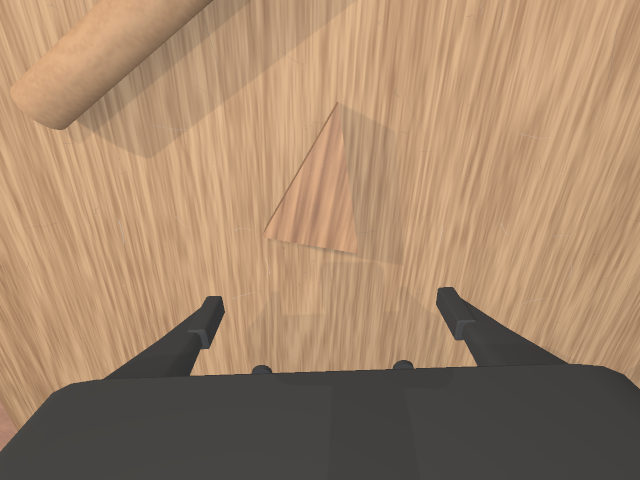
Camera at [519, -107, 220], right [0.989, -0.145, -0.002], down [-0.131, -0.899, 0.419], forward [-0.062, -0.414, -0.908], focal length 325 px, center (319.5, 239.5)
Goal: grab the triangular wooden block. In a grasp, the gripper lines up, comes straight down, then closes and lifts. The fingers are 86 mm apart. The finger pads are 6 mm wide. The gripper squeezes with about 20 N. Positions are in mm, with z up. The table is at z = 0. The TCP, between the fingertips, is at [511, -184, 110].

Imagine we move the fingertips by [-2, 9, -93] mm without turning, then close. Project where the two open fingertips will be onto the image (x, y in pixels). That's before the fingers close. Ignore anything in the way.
[256, 208] and [387, 202]

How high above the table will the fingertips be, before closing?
17 mm

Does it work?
Yes

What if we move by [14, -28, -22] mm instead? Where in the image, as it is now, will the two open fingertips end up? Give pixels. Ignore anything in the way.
[278, 320] and [451, 314]

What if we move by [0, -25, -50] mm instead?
[258, 288] and [408, 282]

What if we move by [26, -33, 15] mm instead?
[299, 384] and [515, 377]

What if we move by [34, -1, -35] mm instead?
[309, 255] and [482, 248]

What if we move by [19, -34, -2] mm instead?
[286, 358] and [478, 352]

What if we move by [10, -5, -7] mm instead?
[254, 301] and [455, 294]

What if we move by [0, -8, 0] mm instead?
[228, 319] and [436, 311]

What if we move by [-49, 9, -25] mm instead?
[132, 270] and [313, 263]
